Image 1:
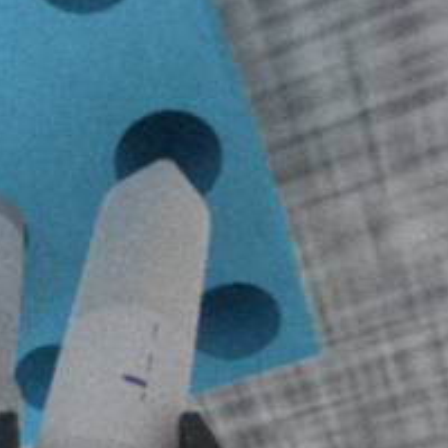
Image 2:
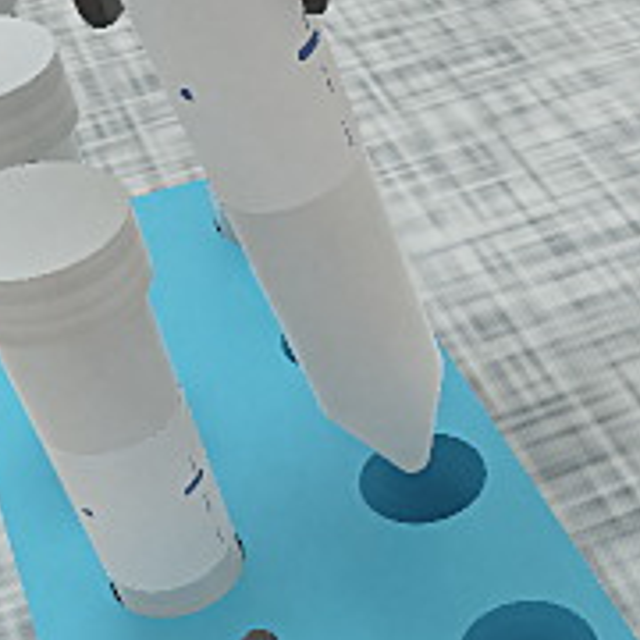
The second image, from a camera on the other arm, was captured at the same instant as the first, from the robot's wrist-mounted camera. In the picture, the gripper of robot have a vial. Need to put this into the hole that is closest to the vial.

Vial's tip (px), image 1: (164, 171)
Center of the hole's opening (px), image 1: (168, 161)
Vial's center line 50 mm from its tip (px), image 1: (133, 325)
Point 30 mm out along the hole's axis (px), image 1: (177, 240)
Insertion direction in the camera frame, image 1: [0.00, -0.69, 0.73]
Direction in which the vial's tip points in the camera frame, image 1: [0.16, -0.70, 0.69]
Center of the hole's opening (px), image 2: (422, 477)
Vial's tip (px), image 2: (414, 460)
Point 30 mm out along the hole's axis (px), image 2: (397, 337)
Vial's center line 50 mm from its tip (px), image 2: (309, 214)
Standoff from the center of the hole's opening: 4.0 mm
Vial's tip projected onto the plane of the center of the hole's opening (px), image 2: (417, 477)
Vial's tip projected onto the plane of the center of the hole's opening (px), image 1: (163, 161)
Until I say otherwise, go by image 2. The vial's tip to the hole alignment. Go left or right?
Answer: Right
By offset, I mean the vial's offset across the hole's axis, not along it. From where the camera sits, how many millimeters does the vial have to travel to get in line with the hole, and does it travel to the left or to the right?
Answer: 1.0 mm, to the right
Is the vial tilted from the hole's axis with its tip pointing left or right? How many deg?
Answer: Right, 9 deg
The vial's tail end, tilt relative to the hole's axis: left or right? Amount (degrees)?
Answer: Left, 9 deg
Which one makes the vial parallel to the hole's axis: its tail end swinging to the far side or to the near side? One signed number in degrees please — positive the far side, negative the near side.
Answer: 1
